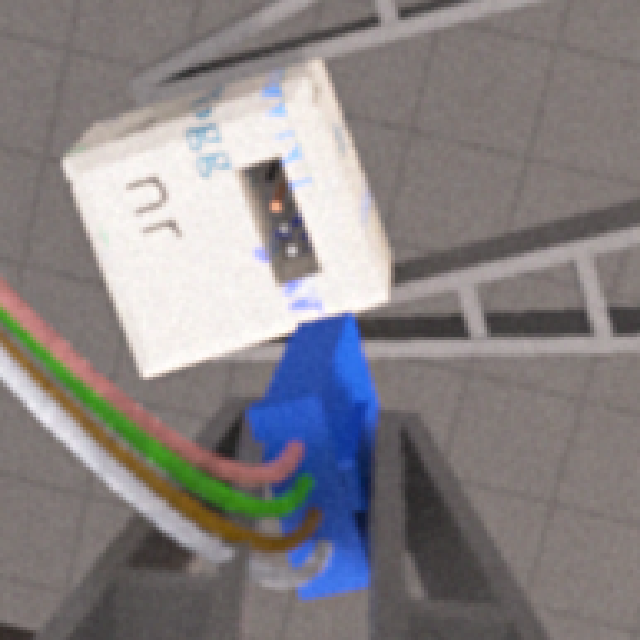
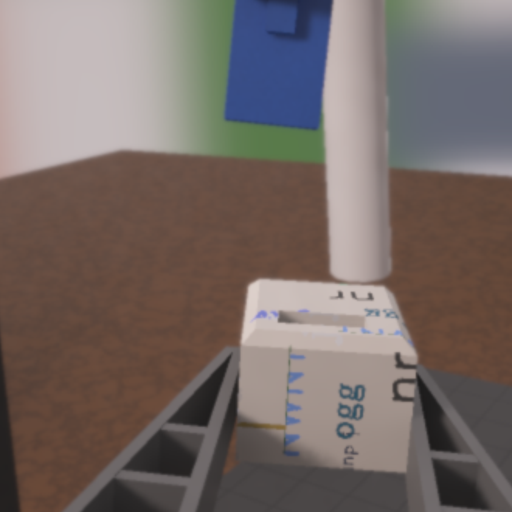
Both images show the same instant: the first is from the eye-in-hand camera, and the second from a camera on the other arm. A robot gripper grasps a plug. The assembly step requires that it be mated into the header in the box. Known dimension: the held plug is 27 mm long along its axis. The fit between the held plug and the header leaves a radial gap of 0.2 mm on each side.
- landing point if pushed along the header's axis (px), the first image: [357, 286]

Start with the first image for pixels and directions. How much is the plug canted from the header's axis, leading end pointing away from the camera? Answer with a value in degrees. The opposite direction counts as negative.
1
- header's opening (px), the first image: [278, 221]
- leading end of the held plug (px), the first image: [344, 385]

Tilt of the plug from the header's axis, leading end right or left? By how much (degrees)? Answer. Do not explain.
right, 3°

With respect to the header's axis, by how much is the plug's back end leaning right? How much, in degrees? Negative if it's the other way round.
-3
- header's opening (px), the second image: [322, 319]
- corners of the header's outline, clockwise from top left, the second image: [278, 310], [365, 315], [368, 328], [278, 322]
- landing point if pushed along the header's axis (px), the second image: [261, 328]

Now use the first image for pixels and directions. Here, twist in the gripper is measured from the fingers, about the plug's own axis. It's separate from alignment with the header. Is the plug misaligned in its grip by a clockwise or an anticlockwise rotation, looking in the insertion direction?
Anticlockwise

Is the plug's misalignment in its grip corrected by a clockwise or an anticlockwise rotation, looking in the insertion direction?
Clockwise

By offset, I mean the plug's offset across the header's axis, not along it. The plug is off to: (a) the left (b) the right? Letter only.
b

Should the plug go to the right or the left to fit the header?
It should go to the left.
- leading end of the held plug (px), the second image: [272, 124]
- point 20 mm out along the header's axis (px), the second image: [331, 189]
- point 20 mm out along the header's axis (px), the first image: [261, 276]
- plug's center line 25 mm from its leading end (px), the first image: [313, 487]

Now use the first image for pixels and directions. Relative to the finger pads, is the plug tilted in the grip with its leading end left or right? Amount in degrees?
right, 5°
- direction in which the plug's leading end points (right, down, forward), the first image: [0.20, -0.07, 0.98]
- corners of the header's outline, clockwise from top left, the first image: [232, 169], [280, 153], [324, 273], [276, 289]

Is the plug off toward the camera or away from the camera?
away from the camera

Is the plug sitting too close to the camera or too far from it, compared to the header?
Too far
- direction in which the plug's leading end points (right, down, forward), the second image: [-0.10, 0.98, 0.15]
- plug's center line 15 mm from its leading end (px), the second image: [283, 14]

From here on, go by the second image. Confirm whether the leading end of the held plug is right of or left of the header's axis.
left

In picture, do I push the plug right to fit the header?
Yes

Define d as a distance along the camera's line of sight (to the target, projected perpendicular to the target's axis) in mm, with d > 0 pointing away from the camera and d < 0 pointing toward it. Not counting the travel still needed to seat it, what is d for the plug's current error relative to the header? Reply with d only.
-6
